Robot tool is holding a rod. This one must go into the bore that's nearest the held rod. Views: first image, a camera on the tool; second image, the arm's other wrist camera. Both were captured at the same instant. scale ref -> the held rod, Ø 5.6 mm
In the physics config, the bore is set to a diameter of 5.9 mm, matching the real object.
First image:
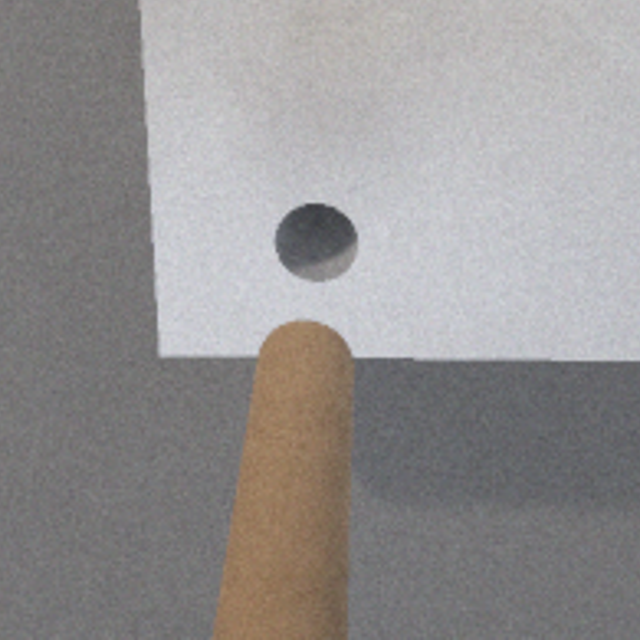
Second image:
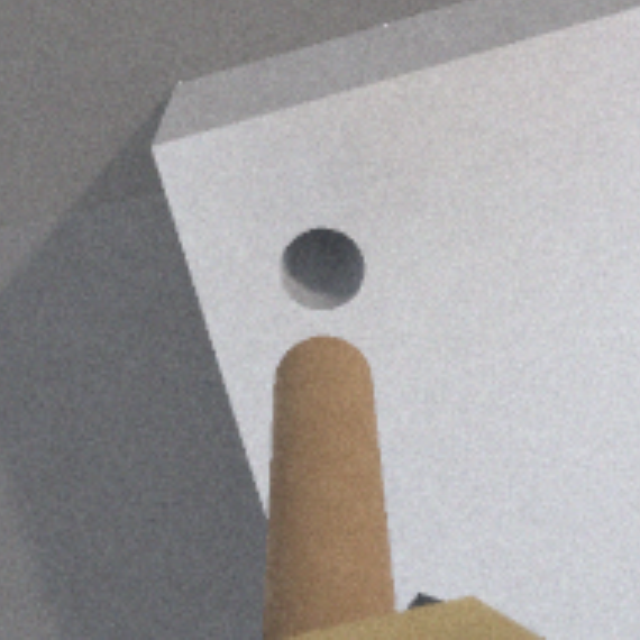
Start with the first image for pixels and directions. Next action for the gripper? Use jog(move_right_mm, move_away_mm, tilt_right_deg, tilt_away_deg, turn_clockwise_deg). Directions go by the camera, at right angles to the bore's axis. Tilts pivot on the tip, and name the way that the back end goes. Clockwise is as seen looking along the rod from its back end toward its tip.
jog(0.0, 0.1, 0, 1, 0)
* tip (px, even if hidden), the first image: [306, 360]
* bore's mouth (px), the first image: [316, 242]
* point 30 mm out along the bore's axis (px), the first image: [291, 523]
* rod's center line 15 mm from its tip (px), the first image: [290, 524]
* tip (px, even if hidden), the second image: [323, 378]
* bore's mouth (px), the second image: [322, 269]
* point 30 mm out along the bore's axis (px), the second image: [321, 529]
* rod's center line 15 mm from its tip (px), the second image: [327, 533]
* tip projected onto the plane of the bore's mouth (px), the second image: [323, 269]
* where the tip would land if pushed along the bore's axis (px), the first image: [316, 241]
